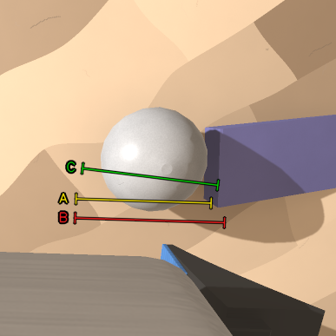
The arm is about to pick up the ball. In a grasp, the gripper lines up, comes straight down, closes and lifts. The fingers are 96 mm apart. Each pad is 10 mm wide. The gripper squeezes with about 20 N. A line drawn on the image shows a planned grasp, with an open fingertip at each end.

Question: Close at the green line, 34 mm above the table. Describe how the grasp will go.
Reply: It's held firmly, and lifts cleanly.
